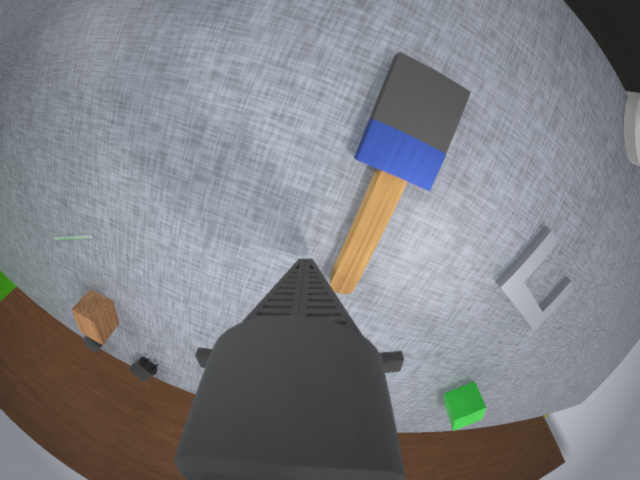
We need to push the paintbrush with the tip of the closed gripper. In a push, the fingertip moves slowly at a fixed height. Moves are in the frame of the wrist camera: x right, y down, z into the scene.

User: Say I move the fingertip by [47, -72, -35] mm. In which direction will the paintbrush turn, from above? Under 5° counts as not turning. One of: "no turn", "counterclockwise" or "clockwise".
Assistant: clockwise

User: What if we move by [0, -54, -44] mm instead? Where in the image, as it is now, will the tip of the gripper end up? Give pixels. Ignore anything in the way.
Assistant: [301, 167]

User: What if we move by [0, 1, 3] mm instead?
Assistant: [306, 262]
